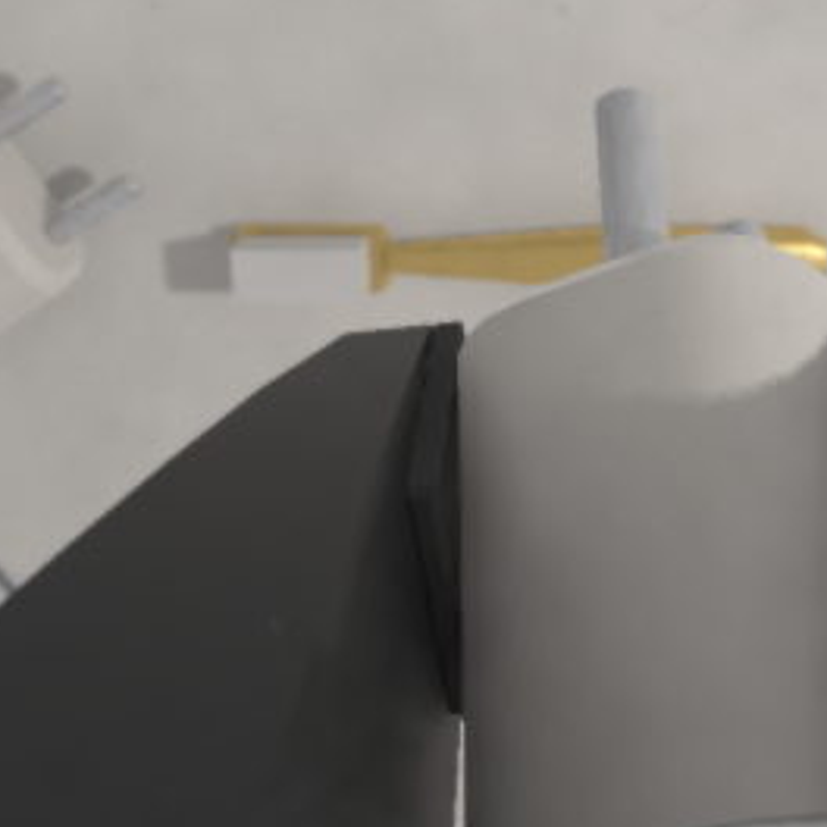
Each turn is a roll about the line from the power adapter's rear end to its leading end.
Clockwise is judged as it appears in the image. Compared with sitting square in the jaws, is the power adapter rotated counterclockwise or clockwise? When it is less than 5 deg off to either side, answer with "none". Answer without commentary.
counterclockwise
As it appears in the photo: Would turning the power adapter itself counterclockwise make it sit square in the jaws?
no
